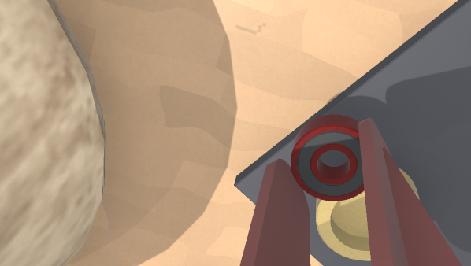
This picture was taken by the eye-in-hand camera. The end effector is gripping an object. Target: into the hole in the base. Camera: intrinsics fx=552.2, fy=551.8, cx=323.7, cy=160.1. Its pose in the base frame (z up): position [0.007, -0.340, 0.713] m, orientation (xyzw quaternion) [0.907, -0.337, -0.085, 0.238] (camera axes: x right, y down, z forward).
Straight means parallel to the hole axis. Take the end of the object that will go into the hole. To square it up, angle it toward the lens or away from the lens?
Toward the lens

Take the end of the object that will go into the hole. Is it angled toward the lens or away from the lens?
Away from the lens

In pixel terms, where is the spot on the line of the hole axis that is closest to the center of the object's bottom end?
(369, 224)

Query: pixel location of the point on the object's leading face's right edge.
(375, 149)

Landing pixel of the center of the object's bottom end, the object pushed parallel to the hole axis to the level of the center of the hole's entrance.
(333, 148)

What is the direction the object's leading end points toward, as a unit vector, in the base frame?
[0.01, -0.05, -1.00]

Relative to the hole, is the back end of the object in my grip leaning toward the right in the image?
No

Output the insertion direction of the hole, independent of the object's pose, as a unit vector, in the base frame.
[0.00, 0.00, -1.00]

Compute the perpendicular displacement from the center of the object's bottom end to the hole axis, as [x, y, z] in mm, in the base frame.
[-5.9, -19.8, 0.0]

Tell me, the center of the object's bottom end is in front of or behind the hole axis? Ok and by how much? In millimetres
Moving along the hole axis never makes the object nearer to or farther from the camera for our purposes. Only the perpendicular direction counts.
in front, 19.7 mm

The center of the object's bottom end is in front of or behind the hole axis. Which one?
in front

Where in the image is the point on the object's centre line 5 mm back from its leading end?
(333, 163)

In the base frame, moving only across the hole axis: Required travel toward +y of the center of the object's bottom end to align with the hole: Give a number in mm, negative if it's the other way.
-19.8

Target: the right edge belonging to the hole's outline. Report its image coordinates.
(408, 216)

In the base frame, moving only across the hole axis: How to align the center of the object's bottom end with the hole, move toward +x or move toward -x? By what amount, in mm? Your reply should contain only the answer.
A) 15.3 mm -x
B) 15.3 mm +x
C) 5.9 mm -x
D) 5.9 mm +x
C

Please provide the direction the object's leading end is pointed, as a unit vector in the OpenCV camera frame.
[0.03, -0.46, 0.89]

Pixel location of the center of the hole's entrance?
(369, 220)

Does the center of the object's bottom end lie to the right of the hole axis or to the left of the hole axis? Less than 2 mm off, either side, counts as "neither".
left

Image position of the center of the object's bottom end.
(334, 152)

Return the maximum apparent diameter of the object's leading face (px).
83 px

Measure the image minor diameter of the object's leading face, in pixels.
74 px

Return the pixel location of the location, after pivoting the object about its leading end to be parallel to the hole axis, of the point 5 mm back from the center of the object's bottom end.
(334, 164)
